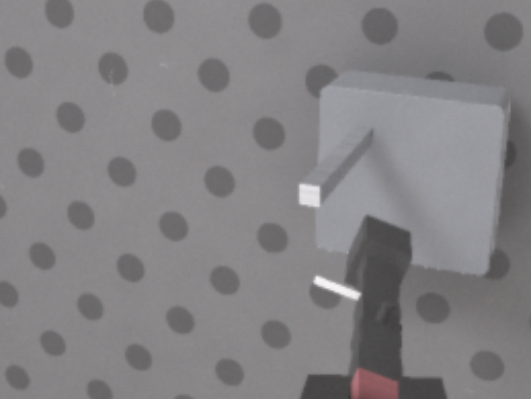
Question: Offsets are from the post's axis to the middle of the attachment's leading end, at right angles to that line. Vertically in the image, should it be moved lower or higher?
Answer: Higher

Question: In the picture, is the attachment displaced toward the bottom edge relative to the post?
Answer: Yes

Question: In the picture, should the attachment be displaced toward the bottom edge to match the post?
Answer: No

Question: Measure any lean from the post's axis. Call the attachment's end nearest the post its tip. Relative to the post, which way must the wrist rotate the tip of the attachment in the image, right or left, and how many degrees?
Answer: Right, 13 degrees

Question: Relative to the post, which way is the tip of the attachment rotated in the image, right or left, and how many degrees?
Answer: Left, 13 degrees

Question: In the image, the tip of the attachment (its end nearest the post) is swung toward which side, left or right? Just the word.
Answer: left

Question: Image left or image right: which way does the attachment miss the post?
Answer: Image right

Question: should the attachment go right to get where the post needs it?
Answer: no

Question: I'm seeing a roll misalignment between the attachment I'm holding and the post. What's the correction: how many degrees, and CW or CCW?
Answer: 19° CCW

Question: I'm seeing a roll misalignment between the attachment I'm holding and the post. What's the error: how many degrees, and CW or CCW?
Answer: 19° CW

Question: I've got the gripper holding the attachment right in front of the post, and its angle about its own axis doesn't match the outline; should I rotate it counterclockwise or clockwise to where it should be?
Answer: Rotate it 19° counterclockwise.

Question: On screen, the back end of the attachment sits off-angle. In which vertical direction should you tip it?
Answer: Down

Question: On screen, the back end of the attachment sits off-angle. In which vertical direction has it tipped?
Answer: Up

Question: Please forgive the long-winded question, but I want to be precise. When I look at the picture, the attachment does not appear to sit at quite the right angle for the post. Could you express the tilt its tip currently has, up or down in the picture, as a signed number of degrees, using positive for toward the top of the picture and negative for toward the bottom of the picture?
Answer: -2°
